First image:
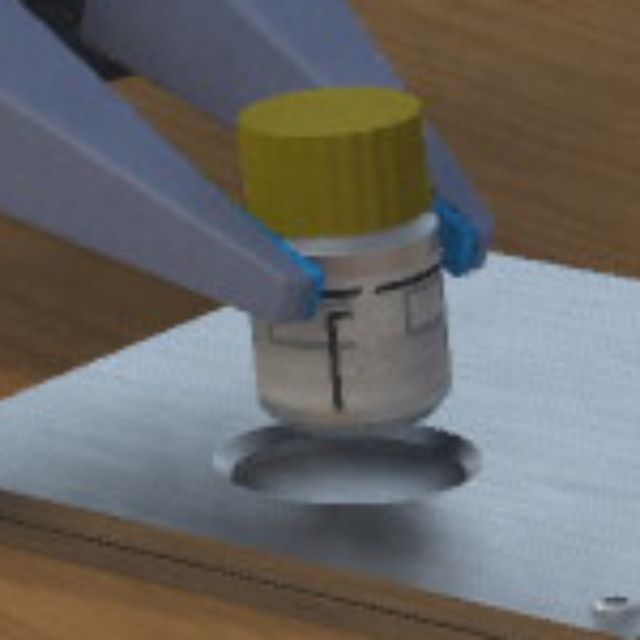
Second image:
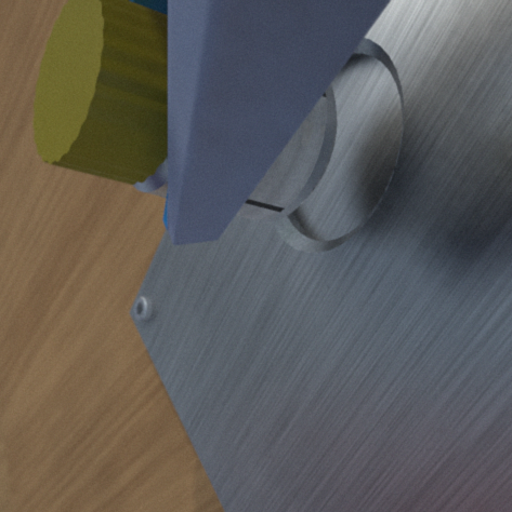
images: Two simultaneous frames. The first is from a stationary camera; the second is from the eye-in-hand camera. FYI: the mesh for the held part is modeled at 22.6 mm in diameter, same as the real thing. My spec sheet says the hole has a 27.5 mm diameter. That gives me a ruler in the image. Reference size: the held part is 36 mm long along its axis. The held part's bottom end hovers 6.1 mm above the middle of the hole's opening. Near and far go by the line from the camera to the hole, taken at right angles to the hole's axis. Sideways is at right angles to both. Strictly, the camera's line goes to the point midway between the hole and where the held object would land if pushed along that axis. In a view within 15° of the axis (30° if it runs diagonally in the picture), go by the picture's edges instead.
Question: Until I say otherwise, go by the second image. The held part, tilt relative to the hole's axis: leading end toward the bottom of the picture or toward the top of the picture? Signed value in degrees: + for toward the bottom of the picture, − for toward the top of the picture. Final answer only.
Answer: 4.0
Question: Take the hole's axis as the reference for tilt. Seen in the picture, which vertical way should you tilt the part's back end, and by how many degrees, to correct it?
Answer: Down, 4.0°
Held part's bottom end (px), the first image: (356, 409)
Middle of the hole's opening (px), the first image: (348, 459)
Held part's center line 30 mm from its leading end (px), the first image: (334, 163)
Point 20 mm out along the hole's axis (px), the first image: (346, 296)
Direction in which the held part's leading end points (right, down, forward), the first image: [0.11, 0.98, 0.19]
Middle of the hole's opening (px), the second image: (325, 147)
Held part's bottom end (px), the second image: (293, 147)
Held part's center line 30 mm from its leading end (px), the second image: (109, 90)
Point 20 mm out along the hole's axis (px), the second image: (213, 122)
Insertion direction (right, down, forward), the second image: [0.88, 0.03, 0.48]
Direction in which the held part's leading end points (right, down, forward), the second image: [0.87, 0.10, 0.49]
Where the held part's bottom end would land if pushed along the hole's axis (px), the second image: (325, 154)
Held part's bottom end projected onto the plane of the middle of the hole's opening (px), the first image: (357, 459)
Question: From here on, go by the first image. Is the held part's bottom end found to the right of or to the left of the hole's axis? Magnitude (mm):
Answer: Right, 1 mm
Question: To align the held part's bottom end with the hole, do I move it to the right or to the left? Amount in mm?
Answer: Left, 1 mm
